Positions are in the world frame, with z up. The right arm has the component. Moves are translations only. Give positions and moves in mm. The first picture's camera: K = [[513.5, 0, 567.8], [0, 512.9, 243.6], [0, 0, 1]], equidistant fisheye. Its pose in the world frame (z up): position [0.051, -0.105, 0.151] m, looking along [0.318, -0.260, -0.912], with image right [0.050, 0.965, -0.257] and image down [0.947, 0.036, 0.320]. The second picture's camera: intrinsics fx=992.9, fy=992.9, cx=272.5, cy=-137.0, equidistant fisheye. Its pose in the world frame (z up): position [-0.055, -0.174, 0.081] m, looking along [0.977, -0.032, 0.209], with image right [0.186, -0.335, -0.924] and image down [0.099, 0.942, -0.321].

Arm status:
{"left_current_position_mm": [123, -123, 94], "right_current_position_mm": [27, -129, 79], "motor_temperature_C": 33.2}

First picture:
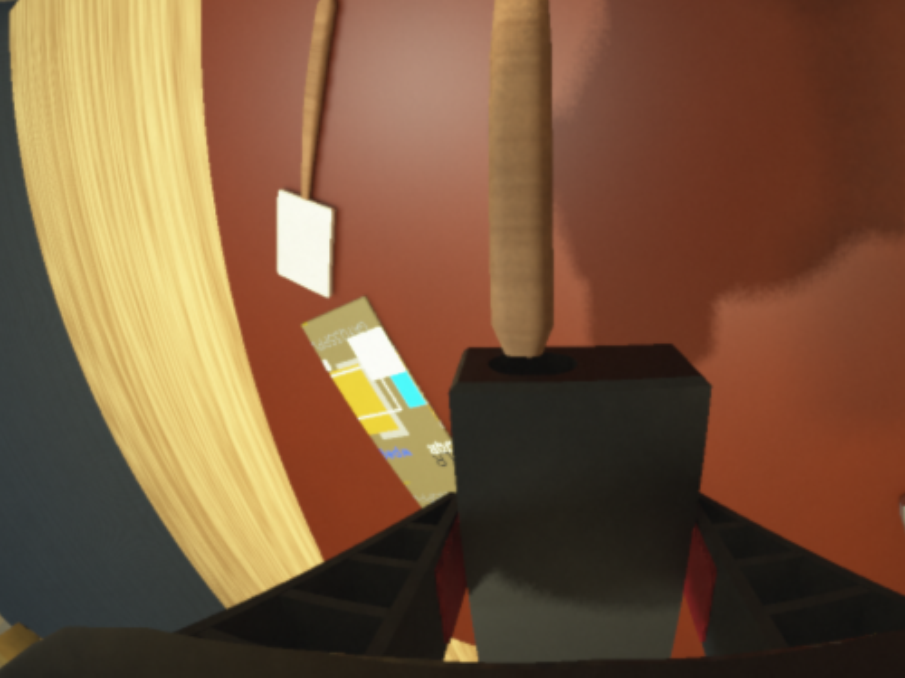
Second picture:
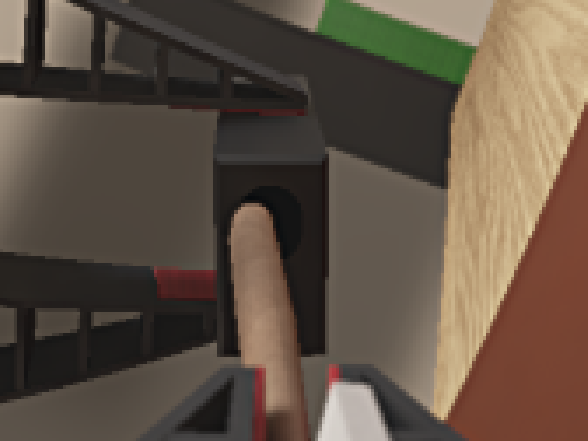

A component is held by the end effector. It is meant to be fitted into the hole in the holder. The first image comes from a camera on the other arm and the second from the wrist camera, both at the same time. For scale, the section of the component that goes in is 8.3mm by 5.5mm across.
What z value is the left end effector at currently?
94 mm
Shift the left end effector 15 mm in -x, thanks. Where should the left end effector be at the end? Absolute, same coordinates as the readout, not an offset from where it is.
[108, -123, 94]
